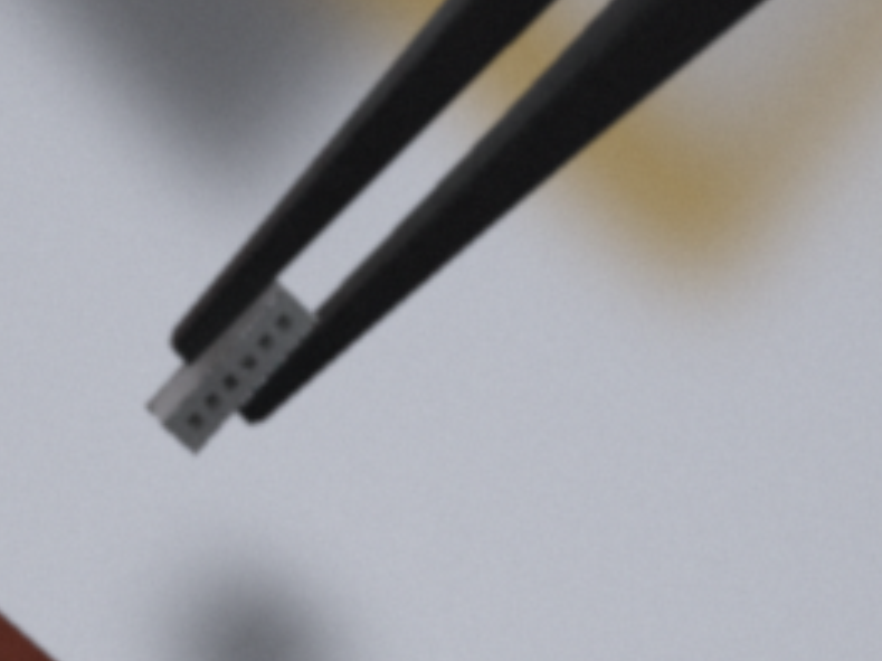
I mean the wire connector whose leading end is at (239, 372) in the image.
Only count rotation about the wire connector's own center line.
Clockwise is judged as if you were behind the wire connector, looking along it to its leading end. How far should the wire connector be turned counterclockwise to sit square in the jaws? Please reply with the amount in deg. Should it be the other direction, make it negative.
3
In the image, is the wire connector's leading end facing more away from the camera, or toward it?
toward
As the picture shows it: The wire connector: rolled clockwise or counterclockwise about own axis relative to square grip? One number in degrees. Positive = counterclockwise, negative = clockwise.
3
